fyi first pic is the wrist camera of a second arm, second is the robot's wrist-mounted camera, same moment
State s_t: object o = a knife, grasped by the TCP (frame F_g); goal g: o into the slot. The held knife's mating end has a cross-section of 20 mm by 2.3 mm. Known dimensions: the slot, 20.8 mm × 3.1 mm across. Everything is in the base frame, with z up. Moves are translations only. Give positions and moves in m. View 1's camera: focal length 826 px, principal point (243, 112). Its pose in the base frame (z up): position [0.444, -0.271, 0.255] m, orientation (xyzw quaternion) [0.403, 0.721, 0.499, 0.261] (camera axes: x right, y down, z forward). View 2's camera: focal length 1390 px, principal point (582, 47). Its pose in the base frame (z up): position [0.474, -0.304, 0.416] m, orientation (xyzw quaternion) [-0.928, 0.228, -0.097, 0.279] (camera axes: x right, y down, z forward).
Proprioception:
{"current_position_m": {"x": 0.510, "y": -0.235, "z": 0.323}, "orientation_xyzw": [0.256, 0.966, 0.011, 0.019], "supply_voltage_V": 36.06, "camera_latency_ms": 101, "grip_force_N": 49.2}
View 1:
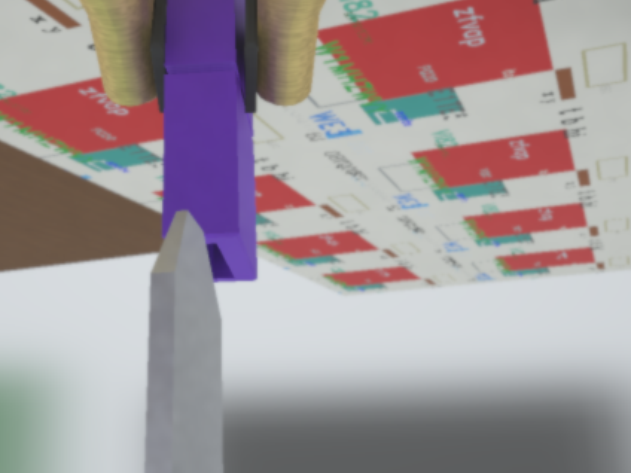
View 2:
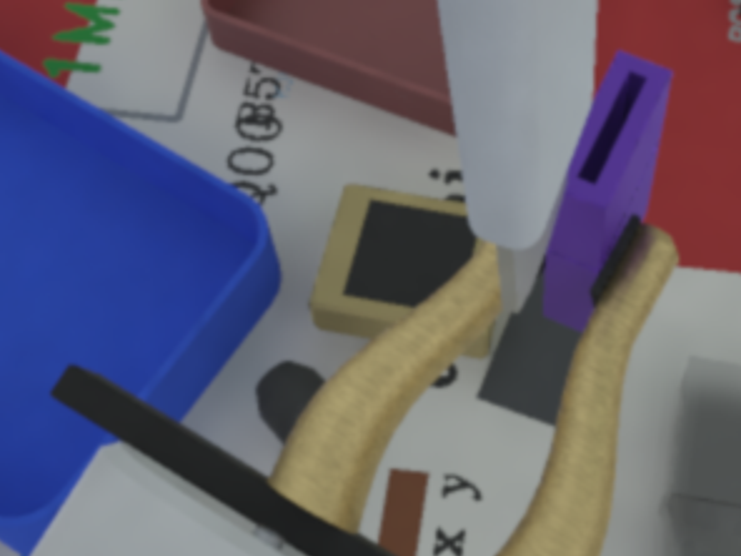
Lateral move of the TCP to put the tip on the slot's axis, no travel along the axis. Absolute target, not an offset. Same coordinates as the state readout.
{"x": 0.532, "y": -0.219, "z": 0.324}
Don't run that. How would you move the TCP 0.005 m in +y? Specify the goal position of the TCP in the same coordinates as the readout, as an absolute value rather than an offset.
{"x": 0.510, "y": -0.230, "z": 0.323}
